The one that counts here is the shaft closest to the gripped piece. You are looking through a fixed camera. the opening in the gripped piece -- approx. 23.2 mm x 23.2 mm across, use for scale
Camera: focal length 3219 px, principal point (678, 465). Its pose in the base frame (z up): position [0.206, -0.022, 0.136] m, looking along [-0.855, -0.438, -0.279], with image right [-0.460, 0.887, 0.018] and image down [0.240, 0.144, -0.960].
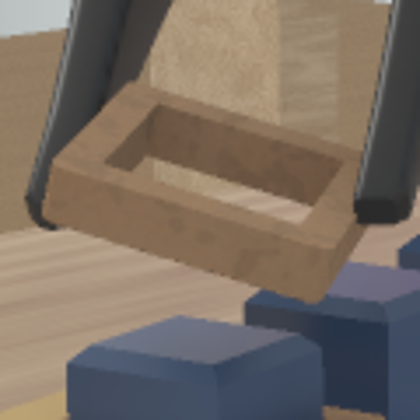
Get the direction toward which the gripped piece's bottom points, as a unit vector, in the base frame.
[-0.02, -0.29, -0.96]
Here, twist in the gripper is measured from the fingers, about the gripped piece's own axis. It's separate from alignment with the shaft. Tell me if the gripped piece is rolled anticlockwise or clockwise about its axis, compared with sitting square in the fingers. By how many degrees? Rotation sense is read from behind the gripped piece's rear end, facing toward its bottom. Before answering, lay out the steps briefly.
Across its bottom, its midline runs from (80, 174) to (349, 257)
Square in the fingers, that would run from (79, 175) to (350, 256)
So it's rolled about 1° clockwise
Final answer: Clockwise, 1°
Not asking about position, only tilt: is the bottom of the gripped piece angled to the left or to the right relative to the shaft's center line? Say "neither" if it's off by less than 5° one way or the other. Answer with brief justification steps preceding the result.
Bottom at (214, 216)
10 mm back along its center line: (233, 137)
If it were straight, that would be at (213, 130)
The difference has a component of 20.0 px to the right
At about 8.81 px/mm, that's 20.0 / 8.81 = 2.3 mm
Its rear end leans asin(2.3 / 10) = 13° that way, so its bottom points to the left
Final answer: Left
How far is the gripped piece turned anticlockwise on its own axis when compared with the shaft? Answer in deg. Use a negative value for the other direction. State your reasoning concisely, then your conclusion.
Across its bottom, its midline runs from (80, 174) to (349, 257)
Matched to the shaft, that would run from (104, 161) to (328, 272)
So it's rolled about 22° anticlockwise
Final answer: 22
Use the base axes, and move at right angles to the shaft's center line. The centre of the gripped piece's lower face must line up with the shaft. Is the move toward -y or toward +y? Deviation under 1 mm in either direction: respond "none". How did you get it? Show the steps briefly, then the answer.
Move to the right ≈ -2.6 mm, along [-0.58, 0.81, 0.00]
Move further from the camera ≈ -3.1 mm, along [-0.81, -0.58, 0.00]
y: -2.6 × 0.81 + -3.1 × -0.58 = -0.3 mm
Final answer: none
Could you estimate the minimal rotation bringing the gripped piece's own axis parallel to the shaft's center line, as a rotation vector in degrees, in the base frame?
[17, -1, 0]
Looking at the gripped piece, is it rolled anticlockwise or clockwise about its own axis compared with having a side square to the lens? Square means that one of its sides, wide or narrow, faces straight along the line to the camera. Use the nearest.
Clockwise
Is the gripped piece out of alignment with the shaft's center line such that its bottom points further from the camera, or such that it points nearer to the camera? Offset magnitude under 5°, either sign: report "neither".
Further
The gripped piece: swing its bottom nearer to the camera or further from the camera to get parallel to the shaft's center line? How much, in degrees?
Nearer, 11°
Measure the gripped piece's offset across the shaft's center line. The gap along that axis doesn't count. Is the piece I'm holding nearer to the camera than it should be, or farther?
It's farther than it should be.
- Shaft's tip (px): (195, 339)
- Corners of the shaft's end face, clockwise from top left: (89, 345), (178, 315), (298, 333), (212, 364)
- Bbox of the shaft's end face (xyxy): [89, 315, 298, 364]
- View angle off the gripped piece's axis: 68°
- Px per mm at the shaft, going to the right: 8.7
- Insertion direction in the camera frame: [-0.02, 0.96, 0.28]
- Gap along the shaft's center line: 13.8 mm
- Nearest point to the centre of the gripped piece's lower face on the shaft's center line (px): (192, 221)
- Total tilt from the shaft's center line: 17°
